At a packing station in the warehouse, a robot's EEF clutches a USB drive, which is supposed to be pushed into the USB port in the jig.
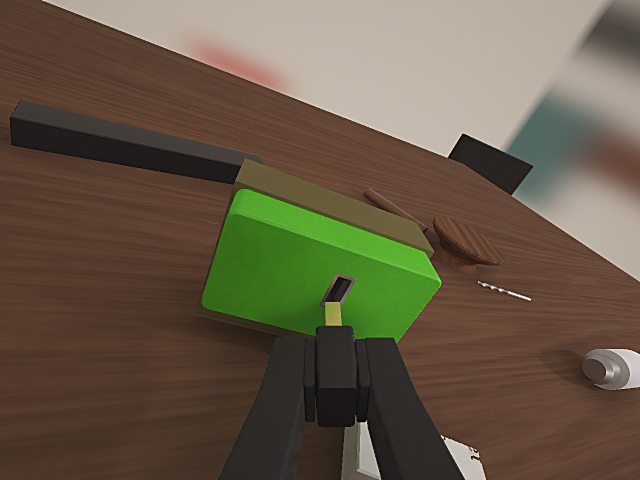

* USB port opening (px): [337, 292]
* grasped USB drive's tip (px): [332, 315]
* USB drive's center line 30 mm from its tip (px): [336, 407]
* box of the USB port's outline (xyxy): [322, 276, 352, 308]
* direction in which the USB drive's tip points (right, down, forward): [-0.01, -0.55, 0.83]
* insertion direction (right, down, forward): [-0.06, -0.54, 0.84]
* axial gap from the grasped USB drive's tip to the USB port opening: 5.3 mm
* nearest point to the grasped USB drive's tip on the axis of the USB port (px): [338, 304]
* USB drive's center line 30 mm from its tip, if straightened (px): [342, 405]

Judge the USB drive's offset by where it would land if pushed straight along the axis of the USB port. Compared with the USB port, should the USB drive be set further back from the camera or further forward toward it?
Further forward

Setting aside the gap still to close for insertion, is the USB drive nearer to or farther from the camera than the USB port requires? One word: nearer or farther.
farther

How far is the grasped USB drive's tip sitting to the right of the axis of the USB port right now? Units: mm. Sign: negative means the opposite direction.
-2.5

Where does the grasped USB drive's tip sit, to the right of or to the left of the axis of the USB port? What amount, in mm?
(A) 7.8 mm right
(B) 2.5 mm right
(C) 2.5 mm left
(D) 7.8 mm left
C

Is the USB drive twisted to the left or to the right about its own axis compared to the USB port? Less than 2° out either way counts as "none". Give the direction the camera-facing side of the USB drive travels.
left

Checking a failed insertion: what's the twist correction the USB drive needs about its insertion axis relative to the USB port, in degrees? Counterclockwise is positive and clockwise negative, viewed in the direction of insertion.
-23.0°

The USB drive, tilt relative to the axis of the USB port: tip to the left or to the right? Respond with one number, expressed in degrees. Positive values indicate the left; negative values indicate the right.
-2.6

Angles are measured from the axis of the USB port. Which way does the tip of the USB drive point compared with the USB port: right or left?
Right
